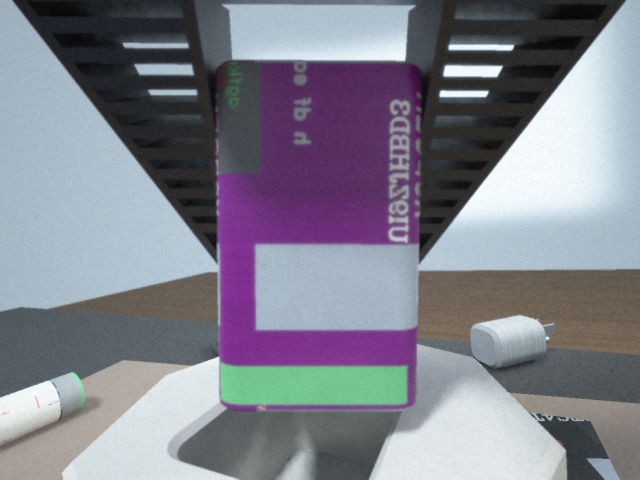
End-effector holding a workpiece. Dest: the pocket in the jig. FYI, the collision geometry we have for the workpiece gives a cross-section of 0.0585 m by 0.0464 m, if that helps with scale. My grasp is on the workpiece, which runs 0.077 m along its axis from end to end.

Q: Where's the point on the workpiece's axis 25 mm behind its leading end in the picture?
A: (318, 279)

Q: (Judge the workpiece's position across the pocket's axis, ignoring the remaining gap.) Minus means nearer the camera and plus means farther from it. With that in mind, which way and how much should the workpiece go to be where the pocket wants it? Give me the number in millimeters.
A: -7 mm

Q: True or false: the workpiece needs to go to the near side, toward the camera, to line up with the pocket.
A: True

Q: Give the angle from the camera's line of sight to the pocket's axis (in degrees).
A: 62

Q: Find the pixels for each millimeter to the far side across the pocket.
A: 1.8

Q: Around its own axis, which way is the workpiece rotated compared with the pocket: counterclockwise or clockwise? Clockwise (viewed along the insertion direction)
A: Counterclockwise

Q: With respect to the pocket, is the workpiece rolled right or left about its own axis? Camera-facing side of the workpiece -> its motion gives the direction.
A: Right

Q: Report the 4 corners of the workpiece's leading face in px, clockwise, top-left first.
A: (260, 332), (375, 332), (417, 411), (218, 411)

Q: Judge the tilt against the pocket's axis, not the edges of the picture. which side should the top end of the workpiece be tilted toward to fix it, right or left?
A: left

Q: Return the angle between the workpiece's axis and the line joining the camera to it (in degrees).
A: 68

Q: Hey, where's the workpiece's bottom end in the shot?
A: (317, 361)

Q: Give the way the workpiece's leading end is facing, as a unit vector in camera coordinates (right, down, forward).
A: [0.00, 1.00, 0.05]

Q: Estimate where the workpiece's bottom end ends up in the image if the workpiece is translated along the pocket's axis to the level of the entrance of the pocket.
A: (320, 387)

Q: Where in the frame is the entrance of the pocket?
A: (309, 401)

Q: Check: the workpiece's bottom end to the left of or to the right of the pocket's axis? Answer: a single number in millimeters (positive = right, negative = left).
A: +3

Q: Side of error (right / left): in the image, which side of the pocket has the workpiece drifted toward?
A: Right
